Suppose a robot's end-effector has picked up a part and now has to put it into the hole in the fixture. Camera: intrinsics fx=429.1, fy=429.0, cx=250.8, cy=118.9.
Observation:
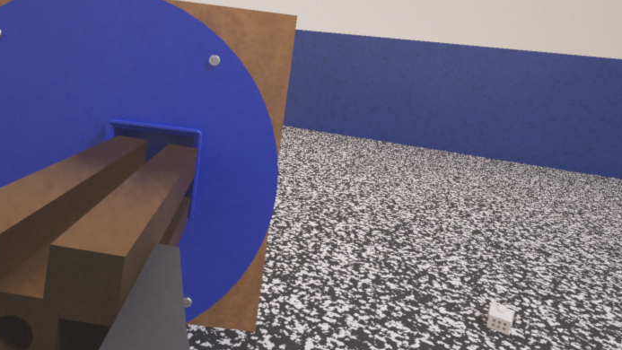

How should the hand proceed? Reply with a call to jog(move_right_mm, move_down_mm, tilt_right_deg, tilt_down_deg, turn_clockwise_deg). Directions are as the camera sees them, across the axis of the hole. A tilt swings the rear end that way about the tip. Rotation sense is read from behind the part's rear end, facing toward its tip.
jog(-1.8, -2.8, 0, 1, -3)
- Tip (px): (152, 181)
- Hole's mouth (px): (149, 172)
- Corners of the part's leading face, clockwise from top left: (118, 135), (198, 148), (185, 225), (107, 213)
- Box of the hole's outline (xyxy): [105, 127, 193, 215]
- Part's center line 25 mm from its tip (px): (135, 199)
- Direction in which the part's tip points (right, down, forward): [-0.01, -0.10, 1.00]
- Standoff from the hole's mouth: 3 mm
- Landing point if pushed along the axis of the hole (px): (154, 179)
